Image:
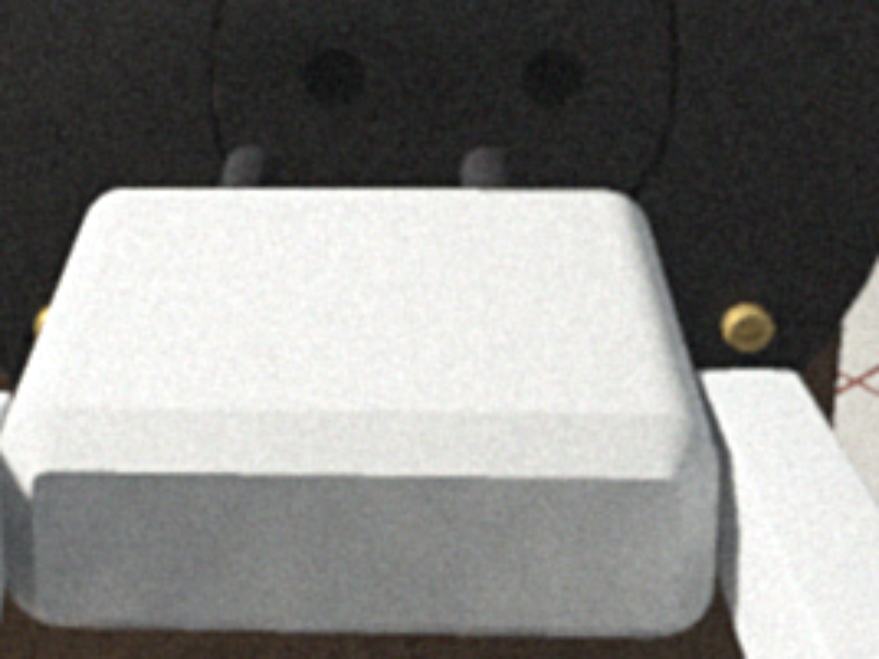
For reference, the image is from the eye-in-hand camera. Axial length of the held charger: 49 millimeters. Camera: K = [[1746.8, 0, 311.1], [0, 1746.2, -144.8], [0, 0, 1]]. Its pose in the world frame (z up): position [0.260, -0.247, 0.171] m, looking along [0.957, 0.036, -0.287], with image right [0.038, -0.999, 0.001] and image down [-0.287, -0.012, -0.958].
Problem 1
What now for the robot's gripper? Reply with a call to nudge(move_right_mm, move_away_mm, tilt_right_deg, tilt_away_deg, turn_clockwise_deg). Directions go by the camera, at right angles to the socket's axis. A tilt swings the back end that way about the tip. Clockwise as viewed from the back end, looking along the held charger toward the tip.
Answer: nudge(7.0, -1.8, 3, 3, 1)

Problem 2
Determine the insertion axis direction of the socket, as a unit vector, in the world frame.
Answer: [1.00, 0.04, 0.00]

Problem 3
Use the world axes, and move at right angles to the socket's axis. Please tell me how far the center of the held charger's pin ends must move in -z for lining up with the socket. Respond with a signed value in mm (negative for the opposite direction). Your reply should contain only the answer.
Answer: -2.7

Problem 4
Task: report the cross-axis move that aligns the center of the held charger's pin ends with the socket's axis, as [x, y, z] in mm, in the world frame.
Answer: [0.3, -6.7, 2.7]

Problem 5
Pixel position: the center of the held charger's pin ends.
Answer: [370, 169]

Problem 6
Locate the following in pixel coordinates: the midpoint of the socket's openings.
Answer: [443, 78]

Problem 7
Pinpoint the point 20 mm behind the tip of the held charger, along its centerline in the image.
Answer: [364, 289]

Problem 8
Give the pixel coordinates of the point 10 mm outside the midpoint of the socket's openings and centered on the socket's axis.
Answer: [452, 129]

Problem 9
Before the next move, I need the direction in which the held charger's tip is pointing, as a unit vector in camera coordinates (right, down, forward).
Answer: [0.05, -0.24, 0.97]

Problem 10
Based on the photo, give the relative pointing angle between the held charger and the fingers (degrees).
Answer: 5

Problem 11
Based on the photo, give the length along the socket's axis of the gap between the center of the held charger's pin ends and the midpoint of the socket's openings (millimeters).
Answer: 11.7

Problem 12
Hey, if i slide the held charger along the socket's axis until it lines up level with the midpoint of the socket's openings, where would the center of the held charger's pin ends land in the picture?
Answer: [365, 107]
